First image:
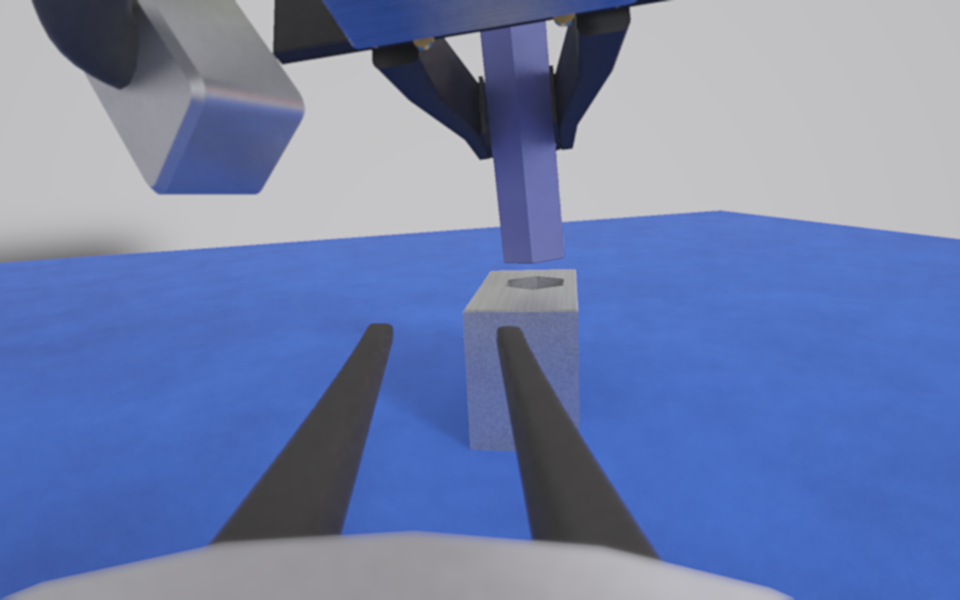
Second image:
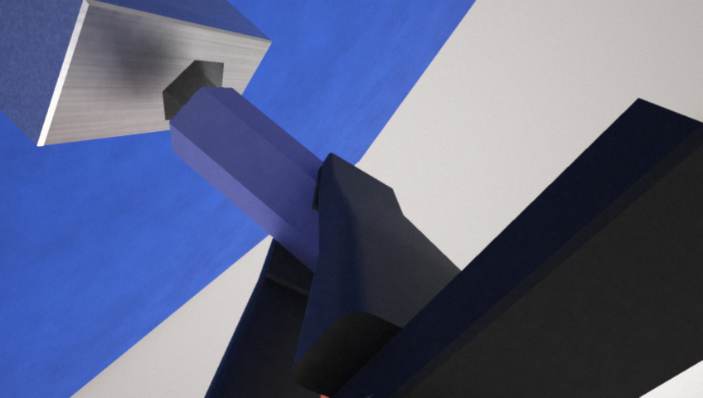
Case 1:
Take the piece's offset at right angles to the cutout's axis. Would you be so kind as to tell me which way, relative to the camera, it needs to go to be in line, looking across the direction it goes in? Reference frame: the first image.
Away from the camera
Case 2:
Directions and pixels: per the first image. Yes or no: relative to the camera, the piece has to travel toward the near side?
No
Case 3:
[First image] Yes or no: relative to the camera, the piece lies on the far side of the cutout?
No
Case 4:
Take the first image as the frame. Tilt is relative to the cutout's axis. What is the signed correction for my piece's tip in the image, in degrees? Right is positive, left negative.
-4°
